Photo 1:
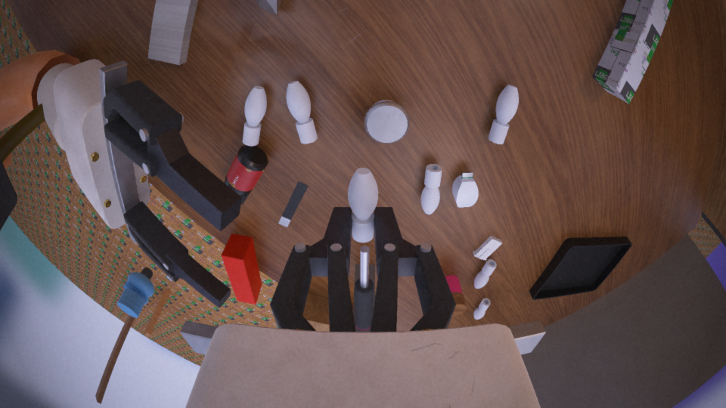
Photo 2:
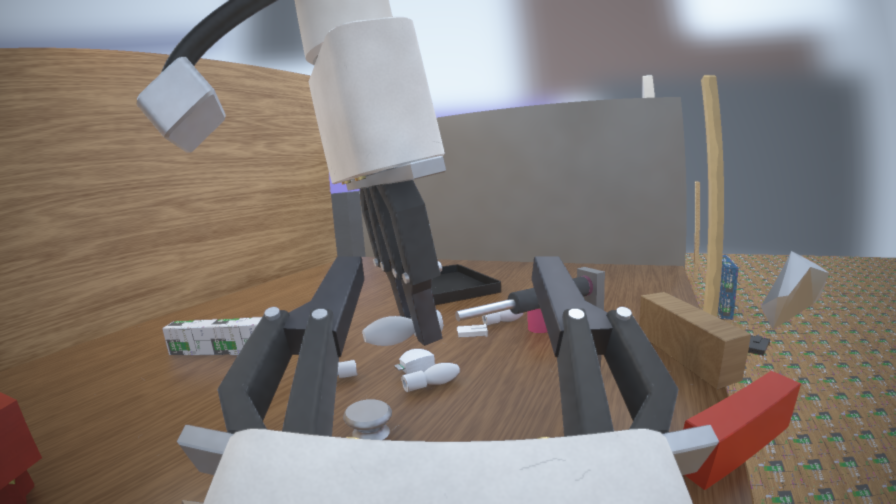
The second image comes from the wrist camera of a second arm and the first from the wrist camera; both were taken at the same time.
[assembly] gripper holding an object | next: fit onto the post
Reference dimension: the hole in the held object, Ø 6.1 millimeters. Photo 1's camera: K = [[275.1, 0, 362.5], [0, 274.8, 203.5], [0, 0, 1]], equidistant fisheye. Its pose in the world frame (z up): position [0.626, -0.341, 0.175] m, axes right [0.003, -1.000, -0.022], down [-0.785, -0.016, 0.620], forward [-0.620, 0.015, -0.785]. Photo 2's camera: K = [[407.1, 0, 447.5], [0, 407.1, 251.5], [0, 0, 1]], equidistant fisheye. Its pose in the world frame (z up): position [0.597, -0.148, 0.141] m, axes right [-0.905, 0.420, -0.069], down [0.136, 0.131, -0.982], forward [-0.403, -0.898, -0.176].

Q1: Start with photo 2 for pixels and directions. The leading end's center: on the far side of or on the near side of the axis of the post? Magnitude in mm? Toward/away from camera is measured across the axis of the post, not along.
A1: near side, 1.1 mm

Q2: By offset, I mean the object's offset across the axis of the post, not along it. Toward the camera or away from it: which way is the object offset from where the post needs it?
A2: Toward

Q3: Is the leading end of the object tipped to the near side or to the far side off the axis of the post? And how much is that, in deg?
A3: 0°
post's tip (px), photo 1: [364, 249]
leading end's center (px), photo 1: [362, 235]
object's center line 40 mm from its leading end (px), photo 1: [363, 173]
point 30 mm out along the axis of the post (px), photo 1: [365, 209]
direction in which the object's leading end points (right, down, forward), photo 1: [0.00, 0.78, 0.62]
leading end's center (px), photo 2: [438, 320]
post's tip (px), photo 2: [457, 316]
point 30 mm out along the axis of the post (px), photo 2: [406, 327]
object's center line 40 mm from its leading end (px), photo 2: [366, 335]
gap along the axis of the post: 11.7 mm
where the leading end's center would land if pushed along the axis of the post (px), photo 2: [458, 316]
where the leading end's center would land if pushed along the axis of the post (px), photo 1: [362, 249]
